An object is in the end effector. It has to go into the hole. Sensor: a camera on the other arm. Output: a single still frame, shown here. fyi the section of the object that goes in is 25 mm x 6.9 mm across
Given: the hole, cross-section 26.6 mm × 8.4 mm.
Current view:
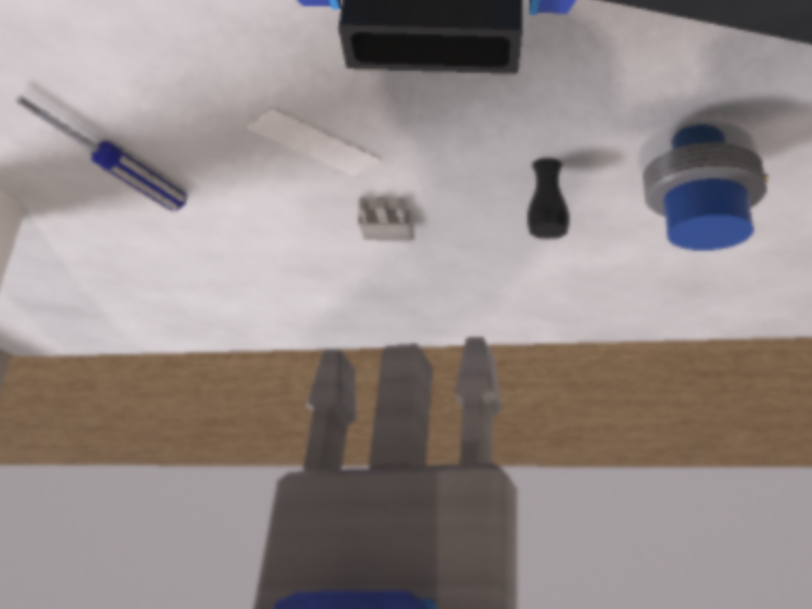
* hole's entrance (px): (431, 50)
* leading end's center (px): (408, 354)
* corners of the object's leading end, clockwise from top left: (321, 349), (483, 335), (495, 359), (340, 370)
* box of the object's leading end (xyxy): [321, 335, 495, 370]
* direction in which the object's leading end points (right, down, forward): [0.05, -0.77, 0.64]
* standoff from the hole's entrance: 51.8 mm
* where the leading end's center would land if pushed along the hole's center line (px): (430, 50)
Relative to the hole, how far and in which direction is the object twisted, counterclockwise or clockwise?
It's twisted 15° counterclockwise.
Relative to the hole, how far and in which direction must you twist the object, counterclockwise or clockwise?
Twist it 15° clockwise.
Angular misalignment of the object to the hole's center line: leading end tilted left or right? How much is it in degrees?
right, 1 degree
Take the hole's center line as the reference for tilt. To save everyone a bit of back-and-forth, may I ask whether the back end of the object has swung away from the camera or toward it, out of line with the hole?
Toward
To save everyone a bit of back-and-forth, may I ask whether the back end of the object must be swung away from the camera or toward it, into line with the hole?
Away
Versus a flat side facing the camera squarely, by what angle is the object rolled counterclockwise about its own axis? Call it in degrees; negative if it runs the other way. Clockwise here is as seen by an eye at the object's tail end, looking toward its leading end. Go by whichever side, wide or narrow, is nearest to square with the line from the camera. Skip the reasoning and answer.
20
